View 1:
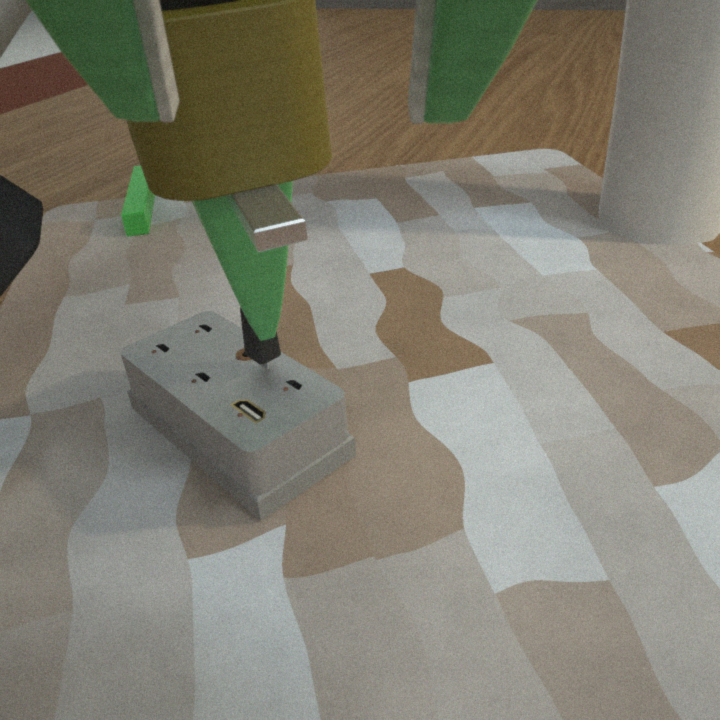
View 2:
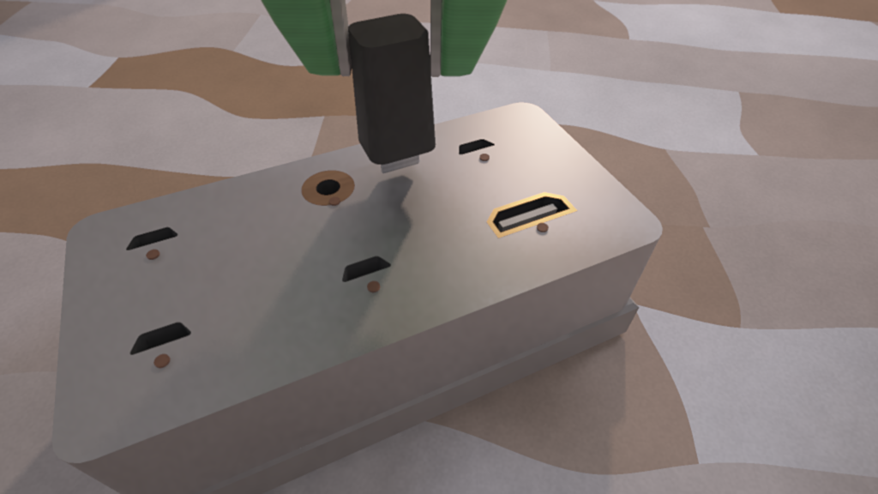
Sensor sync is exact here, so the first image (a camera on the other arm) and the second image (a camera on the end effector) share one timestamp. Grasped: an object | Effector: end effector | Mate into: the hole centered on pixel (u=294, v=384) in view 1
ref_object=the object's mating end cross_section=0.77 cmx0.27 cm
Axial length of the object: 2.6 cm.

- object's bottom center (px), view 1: [264, 364]
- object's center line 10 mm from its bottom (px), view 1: [261, 343]
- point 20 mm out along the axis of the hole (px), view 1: [289, 340]
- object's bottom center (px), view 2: [398, 164]
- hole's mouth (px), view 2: [474, 145]
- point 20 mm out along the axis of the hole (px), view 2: [480, 51]
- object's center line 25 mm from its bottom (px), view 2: [388, 34]
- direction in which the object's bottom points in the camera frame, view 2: [0.00, 0.67, 0.75]
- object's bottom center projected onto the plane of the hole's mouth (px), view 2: [399, 171]
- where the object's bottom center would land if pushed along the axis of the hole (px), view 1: [265, 368]

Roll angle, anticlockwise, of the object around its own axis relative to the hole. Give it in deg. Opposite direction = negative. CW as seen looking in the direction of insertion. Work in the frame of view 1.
0

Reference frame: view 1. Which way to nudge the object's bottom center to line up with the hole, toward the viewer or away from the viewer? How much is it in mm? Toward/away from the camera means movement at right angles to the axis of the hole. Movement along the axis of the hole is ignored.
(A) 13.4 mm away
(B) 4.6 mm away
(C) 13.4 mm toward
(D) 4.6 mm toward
C

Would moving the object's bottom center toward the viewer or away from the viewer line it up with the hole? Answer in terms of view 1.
toward

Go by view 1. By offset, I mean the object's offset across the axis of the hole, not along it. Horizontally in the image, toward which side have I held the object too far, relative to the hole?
The left.

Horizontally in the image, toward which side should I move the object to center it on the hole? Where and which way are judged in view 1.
The right.
